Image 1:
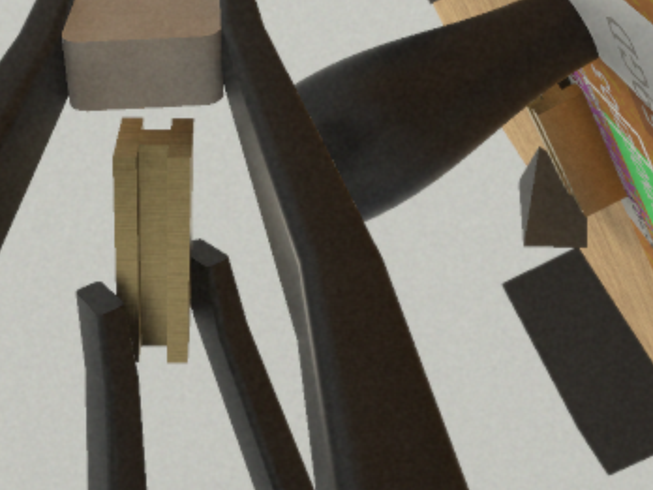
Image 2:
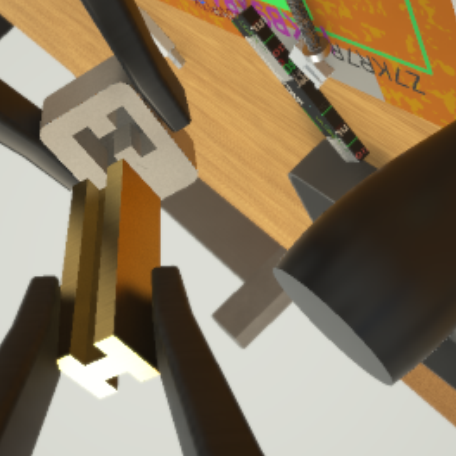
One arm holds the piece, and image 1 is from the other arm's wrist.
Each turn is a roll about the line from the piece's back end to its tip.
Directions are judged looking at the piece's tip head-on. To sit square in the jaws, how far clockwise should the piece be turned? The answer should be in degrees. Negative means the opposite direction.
-31
